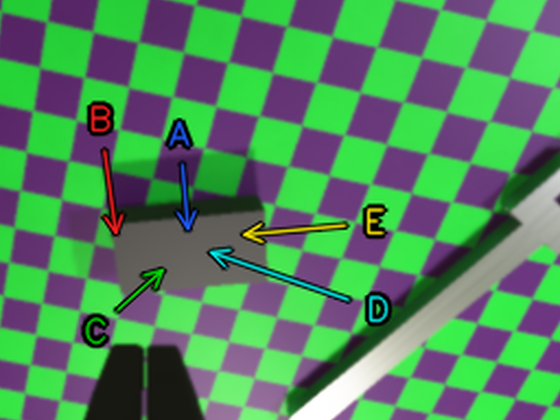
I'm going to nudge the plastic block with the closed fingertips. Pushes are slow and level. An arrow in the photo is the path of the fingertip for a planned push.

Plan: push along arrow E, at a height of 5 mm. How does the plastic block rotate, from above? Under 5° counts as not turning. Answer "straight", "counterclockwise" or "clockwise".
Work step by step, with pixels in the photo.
The push goes from [345, 225] to [244, 234].
In the photo, it goes mostly left.
The center of mass is at [189, 244]. Projected to the push's height, it's at [188, 240].
The push's line passes through the center of mass.
Pushing left, through the center of mass, slides it with almost no turn.
Answer: straight
